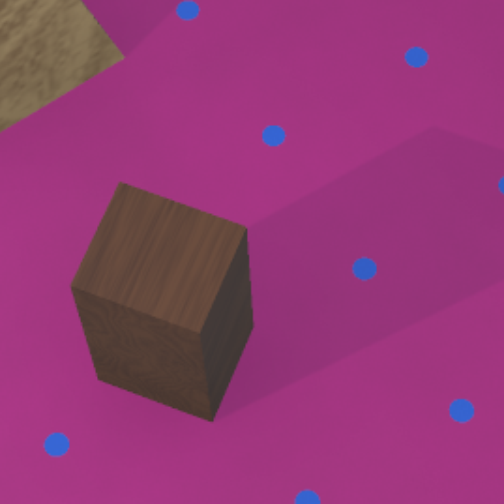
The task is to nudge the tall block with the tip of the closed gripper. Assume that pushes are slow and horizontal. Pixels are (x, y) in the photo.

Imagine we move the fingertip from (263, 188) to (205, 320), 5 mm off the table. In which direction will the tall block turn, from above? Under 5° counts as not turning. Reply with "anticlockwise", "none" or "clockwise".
clockwise
